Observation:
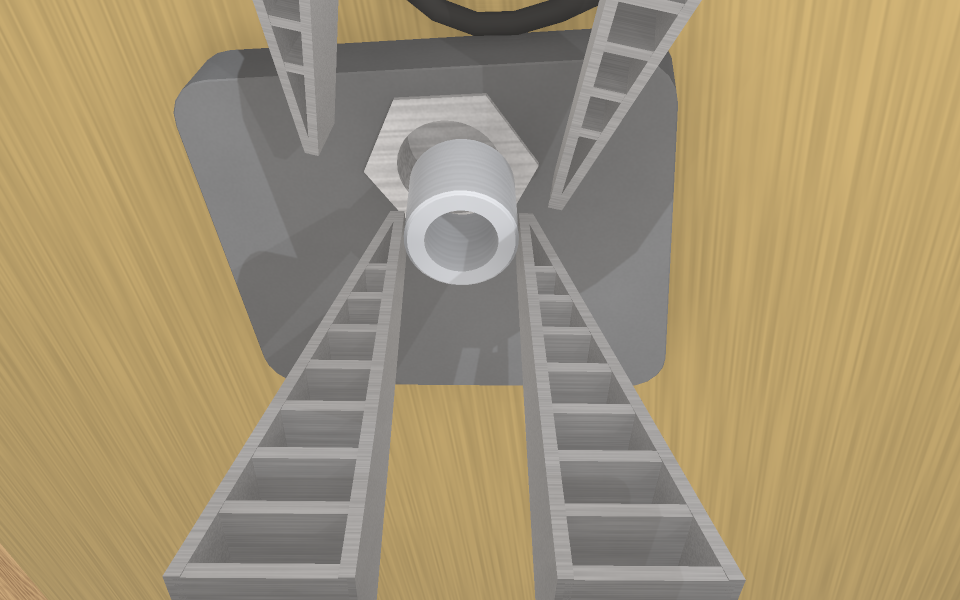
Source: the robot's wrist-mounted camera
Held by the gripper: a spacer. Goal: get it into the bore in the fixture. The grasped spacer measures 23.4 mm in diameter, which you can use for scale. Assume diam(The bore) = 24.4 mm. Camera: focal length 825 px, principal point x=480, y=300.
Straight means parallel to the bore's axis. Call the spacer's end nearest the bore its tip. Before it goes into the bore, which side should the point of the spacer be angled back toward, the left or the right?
It should be angled back toward the right.
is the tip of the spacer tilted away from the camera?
yes
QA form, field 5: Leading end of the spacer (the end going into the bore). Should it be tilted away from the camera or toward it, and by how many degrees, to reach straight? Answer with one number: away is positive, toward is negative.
-3°
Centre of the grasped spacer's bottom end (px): x=462, y=186
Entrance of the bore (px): x=449, y=168
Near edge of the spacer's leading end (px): x=473, y=140
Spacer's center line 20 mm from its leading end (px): x=461, y=237
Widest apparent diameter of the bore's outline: 107 px
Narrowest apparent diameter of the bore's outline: 91 px
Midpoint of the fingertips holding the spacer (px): x=461, y=234
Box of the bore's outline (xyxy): [397, 120, 502, 213]
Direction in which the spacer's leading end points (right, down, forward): [-0.01, -0.63, 0.77]
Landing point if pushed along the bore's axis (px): x=465, y=171
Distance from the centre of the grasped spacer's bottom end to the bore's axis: 3.7 mm
